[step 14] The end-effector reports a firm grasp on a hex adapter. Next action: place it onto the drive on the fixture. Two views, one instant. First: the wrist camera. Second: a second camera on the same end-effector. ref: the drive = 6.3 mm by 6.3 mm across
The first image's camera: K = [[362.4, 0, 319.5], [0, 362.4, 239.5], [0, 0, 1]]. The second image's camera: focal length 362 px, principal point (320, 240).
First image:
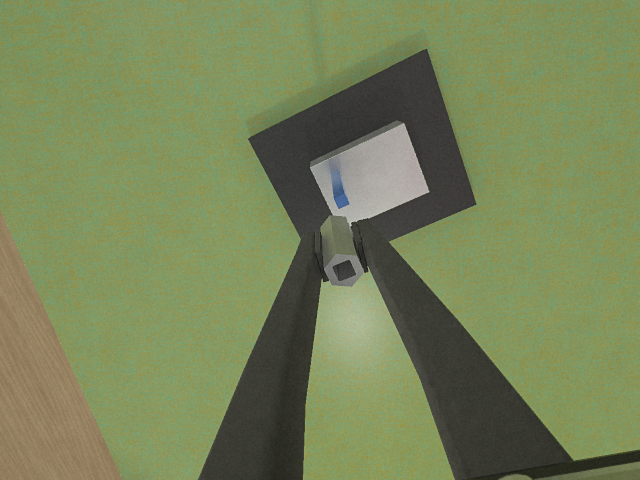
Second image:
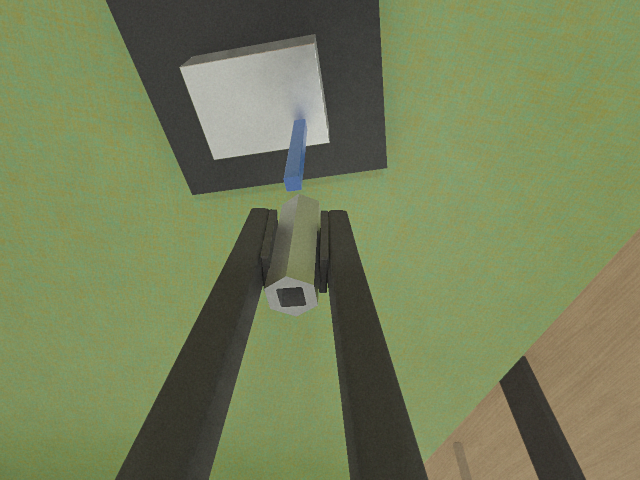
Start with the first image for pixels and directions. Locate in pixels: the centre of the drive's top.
(341, 201)
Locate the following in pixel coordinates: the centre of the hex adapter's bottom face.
(336, 228)
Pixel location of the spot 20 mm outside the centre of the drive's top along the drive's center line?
(344, 213)
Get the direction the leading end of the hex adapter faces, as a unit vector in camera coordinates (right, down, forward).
[-0.03, -0.40, 0.92]
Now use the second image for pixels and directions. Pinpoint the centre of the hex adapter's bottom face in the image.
(302, 211)
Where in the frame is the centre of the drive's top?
(292, 184)
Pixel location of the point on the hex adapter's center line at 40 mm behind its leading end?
(291, 296)
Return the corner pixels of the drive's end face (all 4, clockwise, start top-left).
(283, 178), (298, 176), (301, 189), (286, 191)
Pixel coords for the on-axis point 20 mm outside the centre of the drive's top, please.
(288, 212)
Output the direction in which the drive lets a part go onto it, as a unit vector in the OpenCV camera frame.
[0.01, -0.63, 0.78]
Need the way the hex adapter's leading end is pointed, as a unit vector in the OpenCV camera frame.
[0.03, -0.60, 0.80]
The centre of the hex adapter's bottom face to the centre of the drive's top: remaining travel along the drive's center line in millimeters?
25.6 mm
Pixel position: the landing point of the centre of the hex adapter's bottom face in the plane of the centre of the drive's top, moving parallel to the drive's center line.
(305, 175)
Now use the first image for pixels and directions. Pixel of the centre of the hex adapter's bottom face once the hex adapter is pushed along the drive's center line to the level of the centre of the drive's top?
(333, 211)
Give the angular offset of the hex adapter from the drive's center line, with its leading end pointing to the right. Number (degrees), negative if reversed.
-1.4
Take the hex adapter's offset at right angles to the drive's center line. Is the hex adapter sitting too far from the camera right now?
Yes
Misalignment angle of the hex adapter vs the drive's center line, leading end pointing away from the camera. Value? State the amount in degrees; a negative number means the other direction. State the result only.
-1.6
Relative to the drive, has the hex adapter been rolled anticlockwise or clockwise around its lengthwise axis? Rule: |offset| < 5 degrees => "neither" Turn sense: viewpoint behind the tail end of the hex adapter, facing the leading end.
neither
